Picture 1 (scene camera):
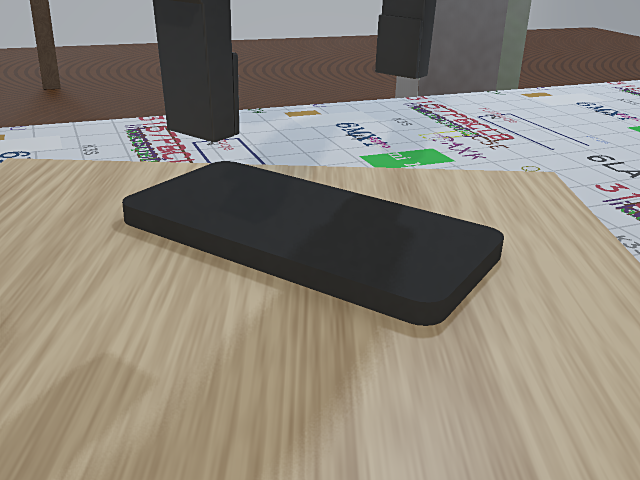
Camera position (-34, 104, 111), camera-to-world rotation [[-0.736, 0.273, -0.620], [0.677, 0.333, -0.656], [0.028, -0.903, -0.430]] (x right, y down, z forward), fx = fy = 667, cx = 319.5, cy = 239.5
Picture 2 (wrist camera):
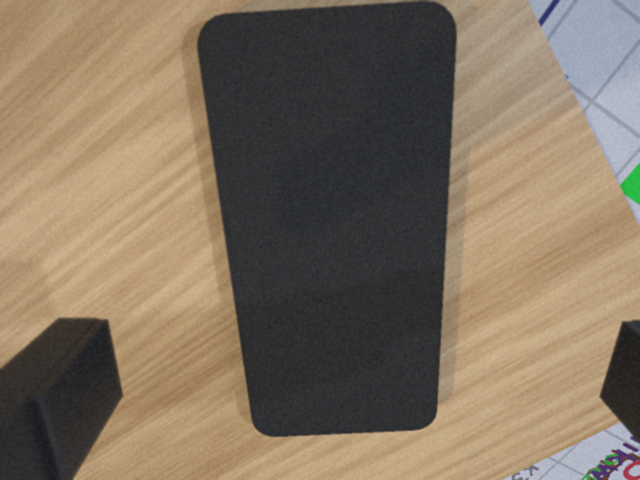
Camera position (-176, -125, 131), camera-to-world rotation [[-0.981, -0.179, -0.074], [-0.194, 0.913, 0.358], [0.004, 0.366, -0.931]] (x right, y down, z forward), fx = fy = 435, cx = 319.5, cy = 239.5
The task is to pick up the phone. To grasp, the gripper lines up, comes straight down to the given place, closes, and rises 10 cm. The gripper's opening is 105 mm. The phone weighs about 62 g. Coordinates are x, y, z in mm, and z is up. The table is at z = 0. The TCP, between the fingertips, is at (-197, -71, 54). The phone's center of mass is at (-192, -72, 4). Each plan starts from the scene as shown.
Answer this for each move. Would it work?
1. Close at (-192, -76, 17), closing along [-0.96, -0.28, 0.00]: No.
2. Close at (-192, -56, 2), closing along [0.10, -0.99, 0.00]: No.
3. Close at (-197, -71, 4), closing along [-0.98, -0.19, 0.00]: Yes.
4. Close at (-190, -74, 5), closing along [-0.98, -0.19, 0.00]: Yes.
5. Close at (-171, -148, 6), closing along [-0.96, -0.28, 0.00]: No.
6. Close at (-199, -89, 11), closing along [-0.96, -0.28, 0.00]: No.
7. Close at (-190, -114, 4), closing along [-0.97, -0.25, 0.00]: Yes.
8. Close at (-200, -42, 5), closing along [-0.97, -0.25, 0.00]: Yes.
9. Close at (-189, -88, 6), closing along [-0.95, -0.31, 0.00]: Yes.
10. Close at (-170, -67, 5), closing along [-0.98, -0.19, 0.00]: No.
